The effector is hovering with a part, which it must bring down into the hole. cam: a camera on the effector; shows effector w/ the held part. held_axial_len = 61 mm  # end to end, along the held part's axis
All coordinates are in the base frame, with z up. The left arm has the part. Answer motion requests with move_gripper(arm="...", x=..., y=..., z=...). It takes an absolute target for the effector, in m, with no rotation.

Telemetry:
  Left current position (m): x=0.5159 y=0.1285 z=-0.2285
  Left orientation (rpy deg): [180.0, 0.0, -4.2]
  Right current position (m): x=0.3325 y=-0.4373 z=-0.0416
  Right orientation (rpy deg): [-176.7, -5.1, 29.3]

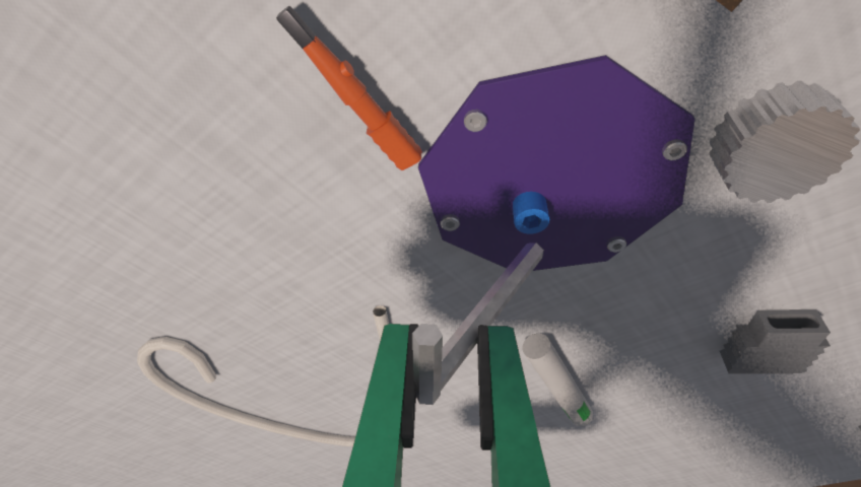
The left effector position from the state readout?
x=0.5159 y=0.1285 z=-0.2285
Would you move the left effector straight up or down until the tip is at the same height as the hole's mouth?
move_gripper(arm="left", x=0.5159, y=0.1285, z=-0.2433)
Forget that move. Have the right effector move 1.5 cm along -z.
move_gripper(arm="right", x=0.3325, y=-0.4373, z=-0.0566)
